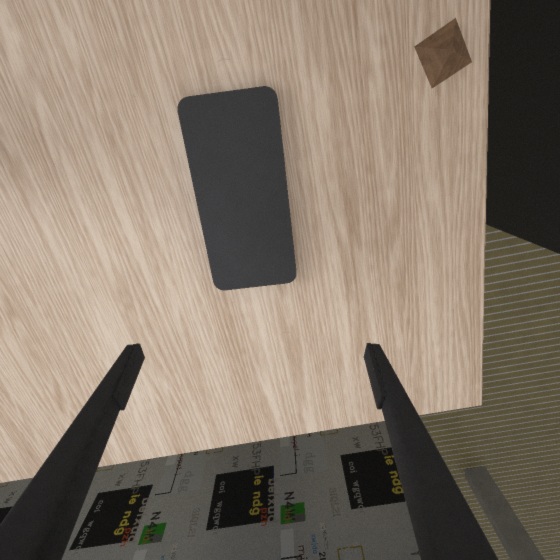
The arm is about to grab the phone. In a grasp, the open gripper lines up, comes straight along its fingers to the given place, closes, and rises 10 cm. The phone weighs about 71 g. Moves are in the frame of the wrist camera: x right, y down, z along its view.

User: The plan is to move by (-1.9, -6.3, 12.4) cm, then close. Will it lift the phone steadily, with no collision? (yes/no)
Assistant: yes
